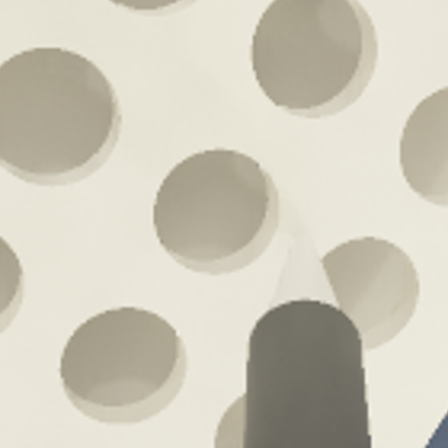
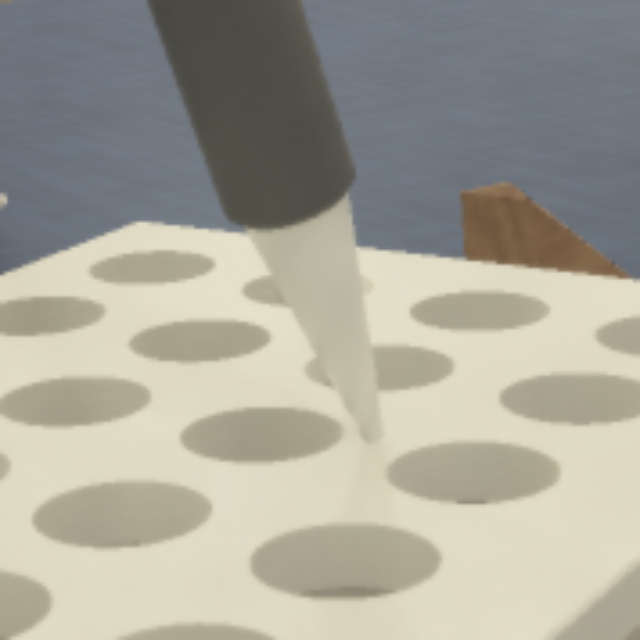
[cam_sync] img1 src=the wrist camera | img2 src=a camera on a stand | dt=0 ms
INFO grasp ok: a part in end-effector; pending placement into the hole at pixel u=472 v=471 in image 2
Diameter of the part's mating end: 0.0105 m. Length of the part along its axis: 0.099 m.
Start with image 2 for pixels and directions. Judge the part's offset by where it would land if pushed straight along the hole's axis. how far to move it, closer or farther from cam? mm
closer, 9 mm
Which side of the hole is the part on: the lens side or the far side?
the far side
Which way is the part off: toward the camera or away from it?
Away from the camera, 9 mm.
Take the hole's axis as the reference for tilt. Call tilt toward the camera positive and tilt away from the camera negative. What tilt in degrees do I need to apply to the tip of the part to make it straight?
+12°
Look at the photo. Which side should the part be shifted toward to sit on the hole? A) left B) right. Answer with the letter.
B
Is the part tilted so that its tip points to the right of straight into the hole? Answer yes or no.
yes
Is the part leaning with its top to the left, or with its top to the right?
Top to the left
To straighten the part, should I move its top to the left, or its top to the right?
Top to the right
